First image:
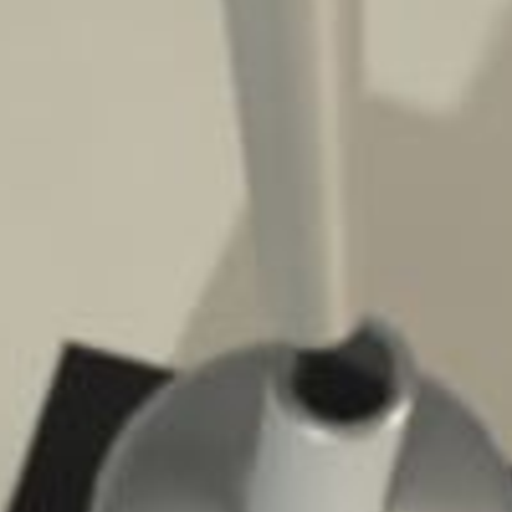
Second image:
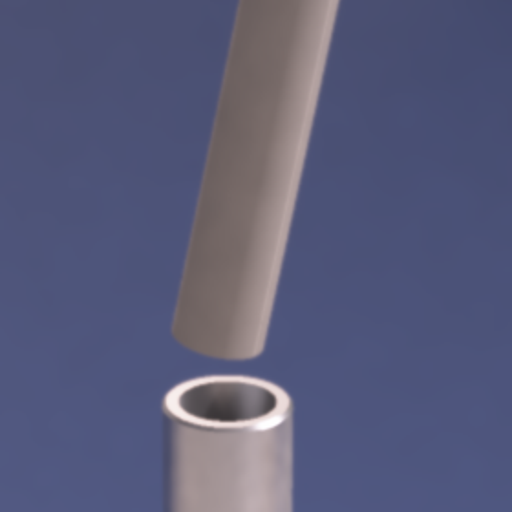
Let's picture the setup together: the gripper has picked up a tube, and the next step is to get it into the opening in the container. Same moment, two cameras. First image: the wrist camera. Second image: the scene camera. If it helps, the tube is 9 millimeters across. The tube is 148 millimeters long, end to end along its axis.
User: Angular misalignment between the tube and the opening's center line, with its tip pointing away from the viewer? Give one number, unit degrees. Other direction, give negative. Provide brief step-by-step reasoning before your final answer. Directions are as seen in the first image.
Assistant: Tip at x=314, y=298
50 mm back along its center line: x=301, y=107
If it were straight, that would be at x=371, y=0
The difference has a component of 111.0 px toward the viewer
At about 12.65 px/mm, that's 111.0 / 12.65 = 8.8 mm
Its upper end leans asin(8.8 / 50) = 10° that way, so its tip points away from the viewer
So: 10

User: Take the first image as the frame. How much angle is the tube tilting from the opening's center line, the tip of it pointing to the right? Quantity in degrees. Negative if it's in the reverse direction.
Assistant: 4

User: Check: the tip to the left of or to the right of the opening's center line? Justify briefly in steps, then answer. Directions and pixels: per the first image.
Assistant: Tip at x=314, y=298, opening at x=343, y=373
Gap along the axis ≈ 8.7 mm
Pushed straight in, it lands at x=306, y=339
Its miss has a component of 43.6 px to the left
Scale that way ≈ 11.21 px/mm
Offset = 43.6 / 11.21 = 3.9 mm
So: left

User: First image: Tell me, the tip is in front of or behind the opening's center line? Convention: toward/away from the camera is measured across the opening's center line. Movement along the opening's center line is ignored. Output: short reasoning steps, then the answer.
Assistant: The first image: tip at x=314, y=298, opening at x=343, y=373
The second image: tip at x=217, y=338, opening at x=227, y=401
Let g be the gap along the axis, d the offset away from the first image's camera, and s the offset to the right in the first image
s ≈ -3.9 mm
In the first image it looks 5.8 mm out along the axis: 0.41 g + 0.91 d + 0.02 s = 5.8
In the second image it looks 6.0 mm out along the axis: 0.91 g - 0.15 d + 0.39 s = 6.0
Solving: g = 8.7 mm, d = 2.5 mm
So: behind
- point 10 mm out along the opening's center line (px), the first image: x=354, y=327
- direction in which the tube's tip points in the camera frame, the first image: [0.17, 0.11, 0.98]
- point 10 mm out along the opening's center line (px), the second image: x=228, y=308
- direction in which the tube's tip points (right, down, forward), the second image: [-0.21, 0.88, 0.42]
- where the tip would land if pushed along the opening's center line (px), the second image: x=217, y=420

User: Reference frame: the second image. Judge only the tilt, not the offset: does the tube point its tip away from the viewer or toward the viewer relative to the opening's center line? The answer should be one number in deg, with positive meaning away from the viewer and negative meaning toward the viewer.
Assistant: 0

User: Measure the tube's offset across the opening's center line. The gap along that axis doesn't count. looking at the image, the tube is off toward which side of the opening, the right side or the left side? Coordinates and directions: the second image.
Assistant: the left side

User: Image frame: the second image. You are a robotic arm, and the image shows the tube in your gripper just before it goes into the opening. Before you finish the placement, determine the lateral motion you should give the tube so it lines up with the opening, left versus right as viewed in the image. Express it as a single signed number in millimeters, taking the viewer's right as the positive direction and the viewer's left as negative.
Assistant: +1.0 mm
